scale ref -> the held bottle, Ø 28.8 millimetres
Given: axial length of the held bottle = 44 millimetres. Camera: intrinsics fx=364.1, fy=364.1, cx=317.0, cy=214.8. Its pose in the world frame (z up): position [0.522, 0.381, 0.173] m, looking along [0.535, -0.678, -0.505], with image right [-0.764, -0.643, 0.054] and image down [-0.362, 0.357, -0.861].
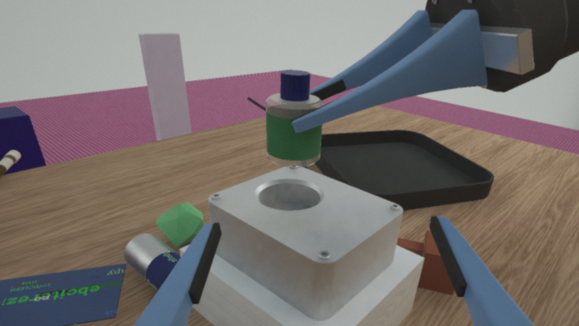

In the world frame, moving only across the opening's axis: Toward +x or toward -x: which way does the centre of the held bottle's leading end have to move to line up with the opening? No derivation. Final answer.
+x
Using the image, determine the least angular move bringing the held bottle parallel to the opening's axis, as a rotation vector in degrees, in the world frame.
[0, 0, 0]
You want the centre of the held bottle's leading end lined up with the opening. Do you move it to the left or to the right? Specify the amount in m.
0.0018 m left
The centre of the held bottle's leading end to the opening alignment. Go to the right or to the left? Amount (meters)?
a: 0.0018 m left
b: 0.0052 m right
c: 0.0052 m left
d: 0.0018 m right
a
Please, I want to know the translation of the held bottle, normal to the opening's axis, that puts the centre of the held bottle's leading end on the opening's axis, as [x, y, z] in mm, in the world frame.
[1.2, 1.4, 0.0]
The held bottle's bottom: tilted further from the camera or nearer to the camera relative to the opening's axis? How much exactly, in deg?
0°
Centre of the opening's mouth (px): x=289, y=193
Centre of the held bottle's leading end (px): x=293, y=158
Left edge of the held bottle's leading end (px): x=270, y=158
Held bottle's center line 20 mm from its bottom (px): x=294, y=122
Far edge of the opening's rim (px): x=289, y=180
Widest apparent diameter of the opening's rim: 62 px
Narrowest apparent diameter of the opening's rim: 28 px
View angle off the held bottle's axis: 68°
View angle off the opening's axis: 63°
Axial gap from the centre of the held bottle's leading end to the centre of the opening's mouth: 0.0210 m
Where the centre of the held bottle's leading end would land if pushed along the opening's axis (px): x=292, y=193
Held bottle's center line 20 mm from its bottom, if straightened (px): x=294, y=122
